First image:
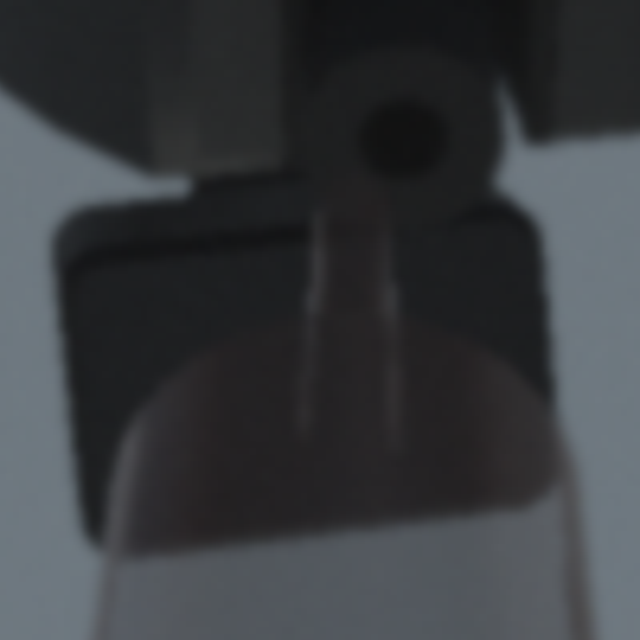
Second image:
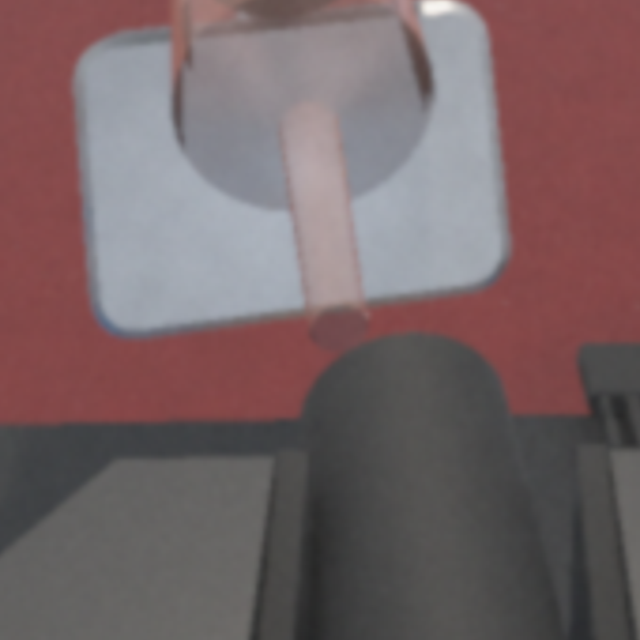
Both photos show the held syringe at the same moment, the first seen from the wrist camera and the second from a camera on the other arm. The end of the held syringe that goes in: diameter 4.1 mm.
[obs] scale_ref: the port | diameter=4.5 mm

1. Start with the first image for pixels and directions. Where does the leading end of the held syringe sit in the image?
(353, 202)
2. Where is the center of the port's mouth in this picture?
(403, 140)
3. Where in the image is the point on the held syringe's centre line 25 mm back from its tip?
(346, 541)
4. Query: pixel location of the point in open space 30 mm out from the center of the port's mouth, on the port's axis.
(428, 488)
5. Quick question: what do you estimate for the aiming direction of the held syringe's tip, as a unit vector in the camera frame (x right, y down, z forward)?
[0.00, -0.47, 0.88]
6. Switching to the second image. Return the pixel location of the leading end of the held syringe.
(338, 328)
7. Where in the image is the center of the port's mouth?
(403, 419)
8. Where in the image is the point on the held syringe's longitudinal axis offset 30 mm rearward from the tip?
(297, 49)
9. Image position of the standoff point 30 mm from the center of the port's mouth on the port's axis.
(354, 104)
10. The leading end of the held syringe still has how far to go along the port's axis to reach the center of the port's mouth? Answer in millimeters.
9.5 mm
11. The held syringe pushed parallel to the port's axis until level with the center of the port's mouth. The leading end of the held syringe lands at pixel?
(352, 454)
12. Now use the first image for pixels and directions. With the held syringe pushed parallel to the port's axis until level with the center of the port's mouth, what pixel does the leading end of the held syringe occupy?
(350, 110)
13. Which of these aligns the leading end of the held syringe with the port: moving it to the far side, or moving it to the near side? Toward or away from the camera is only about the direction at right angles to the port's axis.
Far side
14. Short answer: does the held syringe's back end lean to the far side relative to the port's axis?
Yes
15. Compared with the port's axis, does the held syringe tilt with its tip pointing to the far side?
No
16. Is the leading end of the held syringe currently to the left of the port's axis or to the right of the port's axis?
Left
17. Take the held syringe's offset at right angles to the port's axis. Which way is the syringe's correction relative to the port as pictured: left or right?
Right
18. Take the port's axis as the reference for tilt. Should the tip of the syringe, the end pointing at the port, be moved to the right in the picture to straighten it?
No
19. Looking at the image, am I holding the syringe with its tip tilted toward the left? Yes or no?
No
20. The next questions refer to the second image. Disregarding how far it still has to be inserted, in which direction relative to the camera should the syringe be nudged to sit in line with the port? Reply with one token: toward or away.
toward
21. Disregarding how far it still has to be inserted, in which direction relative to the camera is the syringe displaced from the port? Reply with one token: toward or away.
away
